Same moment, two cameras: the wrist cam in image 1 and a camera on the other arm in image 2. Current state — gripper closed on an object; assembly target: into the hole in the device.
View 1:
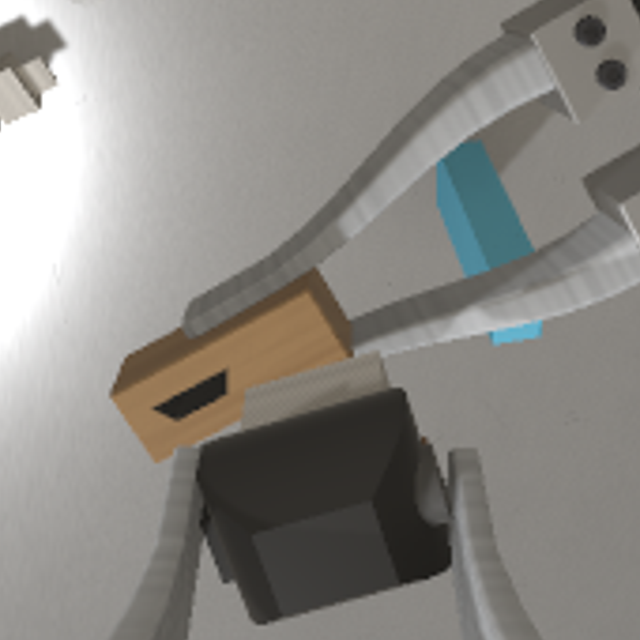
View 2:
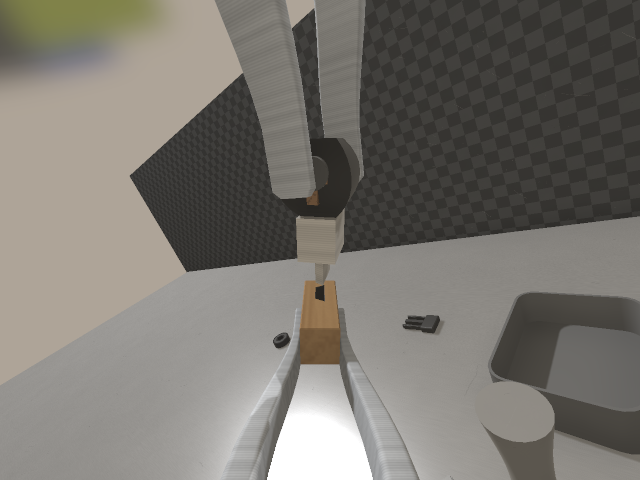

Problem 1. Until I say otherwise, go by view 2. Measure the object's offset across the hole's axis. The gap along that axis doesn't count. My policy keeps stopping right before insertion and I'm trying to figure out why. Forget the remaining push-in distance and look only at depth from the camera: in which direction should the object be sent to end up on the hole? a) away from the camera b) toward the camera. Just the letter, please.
a
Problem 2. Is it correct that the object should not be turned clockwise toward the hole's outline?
Yes
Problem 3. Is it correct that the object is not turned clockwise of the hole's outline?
No
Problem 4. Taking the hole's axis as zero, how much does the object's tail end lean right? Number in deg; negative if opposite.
0
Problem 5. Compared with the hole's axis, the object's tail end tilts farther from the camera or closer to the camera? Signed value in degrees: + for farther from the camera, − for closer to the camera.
0
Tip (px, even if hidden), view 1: x=324, y=376
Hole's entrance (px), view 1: x=195, y=398
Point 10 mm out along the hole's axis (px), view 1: x=188, y=426
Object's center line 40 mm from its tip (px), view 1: x=325, y=535
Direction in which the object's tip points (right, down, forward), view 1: [-0.02, -0.27, 0.96]
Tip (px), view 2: x=322, y=277
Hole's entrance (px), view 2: x=319, y=292
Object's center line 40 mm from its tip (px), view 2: x=322, y=154
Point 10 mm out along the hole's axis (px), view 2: x=319, y=272
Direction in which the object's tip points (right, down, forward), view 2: [0.01, 0.95, 0.33]
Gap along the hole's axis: 20 mm
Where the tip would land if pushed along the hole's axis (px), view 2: x=322, y=327
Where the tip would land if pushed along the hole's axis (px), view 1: x=324, y=323
